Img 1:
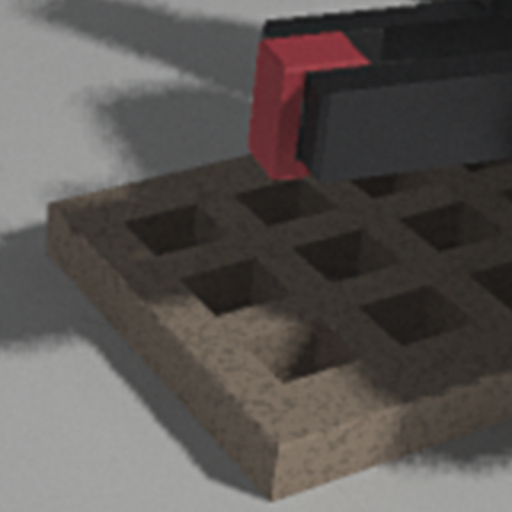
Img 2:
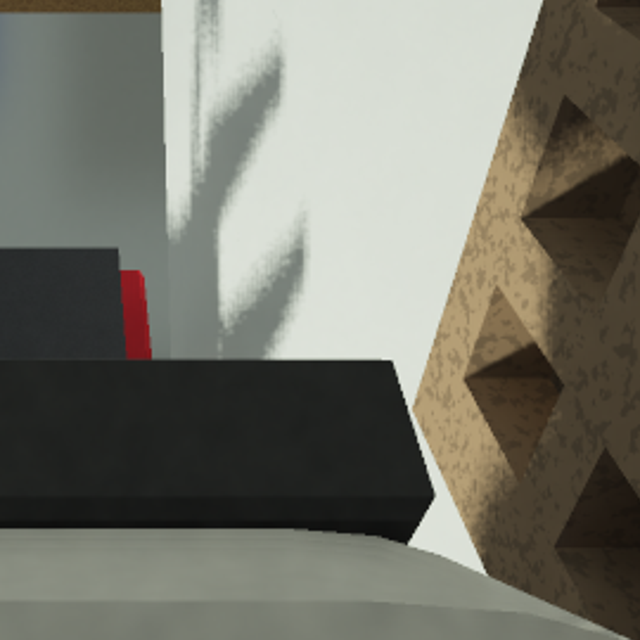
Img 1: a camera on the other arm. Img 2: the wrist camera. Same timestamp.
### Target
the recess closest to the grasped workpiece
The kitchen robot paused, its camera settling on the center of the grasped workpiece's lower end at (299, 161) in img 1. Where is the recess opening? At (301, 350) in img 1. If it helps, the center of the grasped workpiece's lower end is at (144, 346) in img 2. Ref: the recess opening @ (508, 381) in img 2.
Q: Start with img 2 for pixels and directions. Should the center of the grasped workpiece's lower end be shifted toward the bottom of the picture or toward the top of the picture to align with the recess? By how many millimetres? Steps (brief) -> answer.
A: Leading end at (144, 346), recess at (508, 381)
Gap along the axis ≈ 43.0 mm
Pushed straight in, it lands at (488, 346)
Its miss has a component of 35.2 px toward the top of the picture
Scale that way ≈ 8.17 px/mm
Offset = 35.2 / 8.17 = 4.3 mm
Answer: down, 4.3 mm
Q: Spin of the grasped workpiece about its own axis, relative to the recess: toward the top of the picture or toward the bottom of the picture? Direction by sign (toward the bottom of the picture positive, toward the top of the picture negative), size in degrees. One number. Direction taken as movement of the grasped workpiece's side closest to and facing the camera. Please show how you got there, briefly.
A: Across its leading end, its midline runs from (141, 305) to (148, 390)
Matched to the recess, that would run from (140, 312) to (149, 382)
So it's rolled about 11° toward the bottom of the picture
Answer: 11
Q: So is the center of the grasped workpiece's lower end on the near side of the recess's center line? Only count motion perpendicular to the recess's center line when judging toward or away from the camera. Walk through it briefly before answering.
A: Img 2: leading end at (144, 346), recess at (508, 381)
Img 1: leading end at (299, 161), recess at (301, 350)
Let g be the gap along the axis, d the offset away from img 2's camera, and s the offset downward in img 2
s ≈ -4.3 mm
In img 2 it looks 40.7 mm out along the axis: 0.9 g + 0.44 d + 0.01 s = 40.7
In img 1 it looks 32.8 mm out along the axis: 0.81 g - 0.57 d - 0.12 s = 32.8
Solving: g = 43.1 mm, d = 4.5 mm
Answer: no
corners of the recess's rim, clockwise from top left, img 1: (240, 341), (319, 317), (363, 358), (282, 384)
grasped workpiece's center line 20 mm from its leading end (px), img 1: (313, 55)
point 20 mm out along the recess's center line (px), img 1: (314, 264)
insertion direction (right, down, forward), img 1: [-0.04, 0.76, 0.65]
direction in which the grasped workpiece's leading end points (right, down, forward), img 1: [-0.04, 0.76, 0.65]
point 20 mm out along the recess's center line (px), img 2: (341, 381)
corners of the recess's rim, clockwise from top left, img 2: (496, 283), (564, 385), (520, 484), (462, 378)
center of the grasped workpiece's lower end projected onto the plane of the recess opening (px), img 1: (273, 357)
